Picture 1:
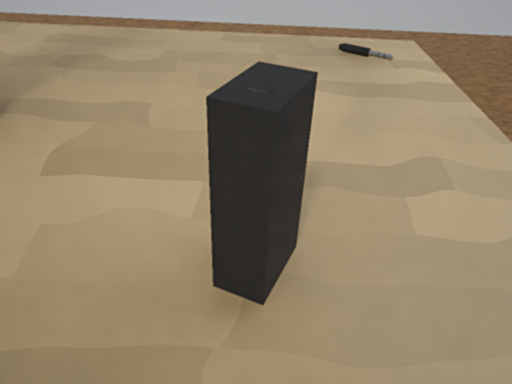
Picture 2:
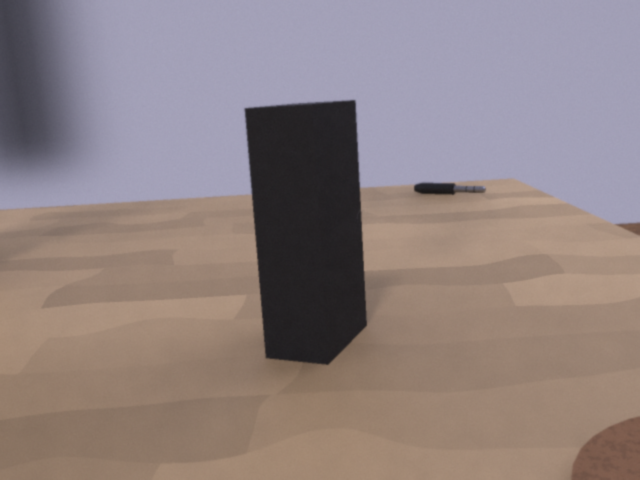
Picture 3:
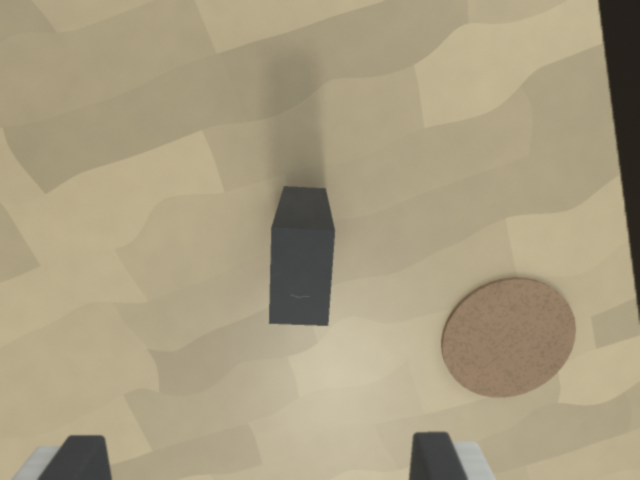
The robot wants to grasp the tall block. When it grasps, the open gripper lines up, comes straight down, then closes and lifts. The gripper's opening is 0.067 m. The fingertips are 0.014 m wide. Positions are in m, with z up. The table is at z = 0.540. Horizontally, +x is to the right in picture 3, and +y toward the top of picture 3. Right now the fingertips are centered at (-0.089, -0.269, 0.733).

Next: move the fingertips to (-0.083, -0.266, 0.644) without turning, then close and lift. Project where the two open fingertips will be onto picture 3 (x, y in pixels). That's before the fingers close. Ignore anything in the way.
(216, 289) and (375, 289)

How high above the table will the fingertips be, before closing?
0.104 m

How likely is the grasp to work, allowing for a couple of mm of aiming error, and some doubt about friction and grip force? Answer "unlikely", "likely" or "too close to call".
unlikely
